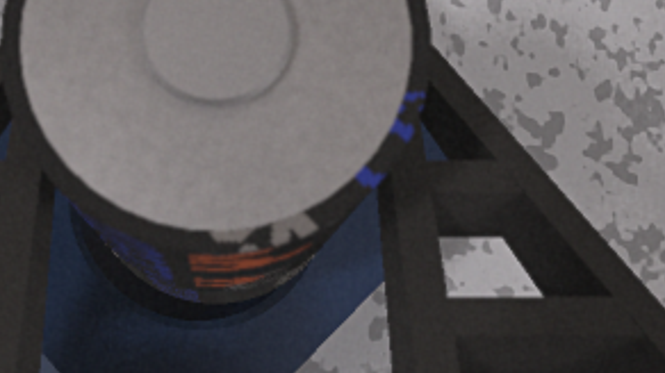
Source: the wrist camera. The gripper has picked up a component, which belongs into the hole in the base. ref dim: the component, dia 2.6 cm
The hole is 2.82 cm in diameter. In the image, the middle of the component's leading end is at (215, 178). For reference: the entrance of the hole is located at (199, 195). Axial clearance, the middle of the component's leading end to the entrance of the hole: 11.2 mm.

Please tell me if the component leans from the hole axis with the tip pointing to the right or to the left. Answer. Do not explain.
Right
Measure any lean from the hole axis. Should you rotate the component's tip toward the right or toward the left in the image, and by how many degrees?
Toward the left, 15.1°
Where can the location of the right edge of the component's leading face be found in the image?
(339, 178)
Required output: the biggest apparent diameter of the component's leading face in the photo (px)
248 px
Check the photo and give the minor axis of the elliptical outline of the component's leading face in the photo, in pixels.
243 px
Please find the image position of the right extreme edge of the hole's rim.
(315, 200)
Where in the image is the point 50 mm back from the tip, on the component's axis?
(215, 35)
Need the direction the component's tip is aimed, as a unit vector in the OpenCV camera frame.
[0.00, 0.24, 0.97]
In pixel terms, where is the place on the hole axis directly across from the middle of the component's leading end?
(226, 179)
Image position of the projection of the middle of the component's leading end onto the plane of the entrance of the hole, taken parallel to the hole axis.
(190, 194)
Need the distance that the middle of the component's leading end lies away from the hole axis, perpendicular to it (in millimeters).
1 mm
